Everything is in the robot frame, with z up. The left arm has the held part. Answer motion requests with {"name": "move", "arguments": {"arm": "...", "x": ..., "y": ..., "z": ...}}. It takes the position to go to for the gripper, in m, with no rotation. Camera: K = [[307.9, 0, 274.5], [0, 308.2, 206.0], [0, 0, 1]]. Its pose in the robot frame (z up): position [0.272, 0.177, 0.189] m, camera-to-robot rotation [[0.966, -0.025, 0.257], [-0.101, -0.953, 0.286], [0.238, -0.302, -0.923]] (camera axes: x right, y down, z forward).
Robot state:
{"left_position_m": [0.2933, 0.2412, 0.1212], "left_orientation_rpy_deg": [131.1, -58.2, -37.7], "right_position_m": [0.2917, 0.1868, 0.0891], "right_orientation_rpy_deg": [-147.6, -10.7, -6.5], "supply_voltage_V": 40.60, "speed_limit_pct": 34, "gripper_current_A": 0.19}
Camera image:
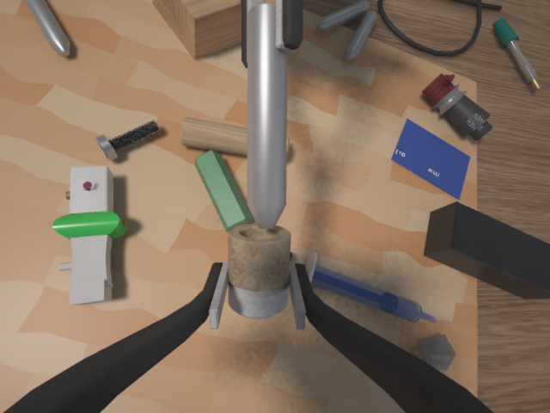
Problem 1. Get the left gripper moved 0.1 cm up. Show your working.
Now at [0.2933, 0.2412, 0.1212]
Move by [0.0000, 0.0000, 0.0010]
x: 0.2933 + 0.0000 = 0.2933
y: 0.2412 + 0.0000 = 0.2412
z: 0.1212 + 0.0010 = 0.1222
So: {"name": "move", "arguments": {"arm": "left", "x": 0.2933, "y": 0.2412, "z": 0.1222}}
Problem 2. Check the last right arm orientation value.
[-147.6, -10.7, -6.5]
